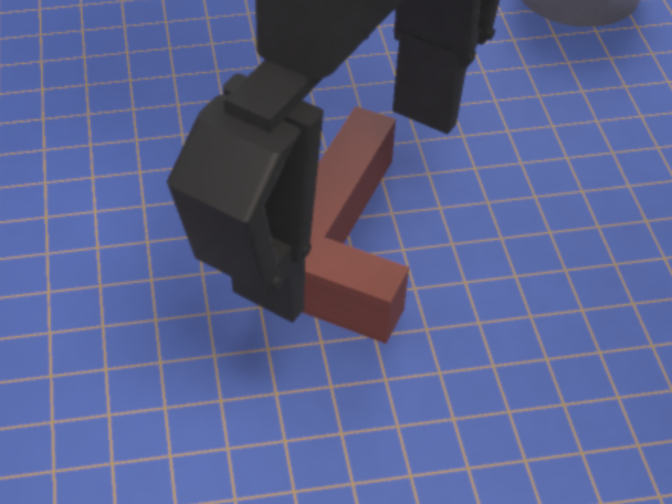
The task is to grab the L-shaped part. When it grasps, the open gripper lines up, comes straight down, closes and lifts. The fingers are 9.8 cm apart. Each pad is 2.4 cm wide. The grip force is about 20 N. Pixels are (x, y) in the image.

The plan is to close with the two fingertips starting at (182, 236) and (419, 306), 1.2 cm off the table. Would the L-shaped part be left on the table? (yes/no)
no
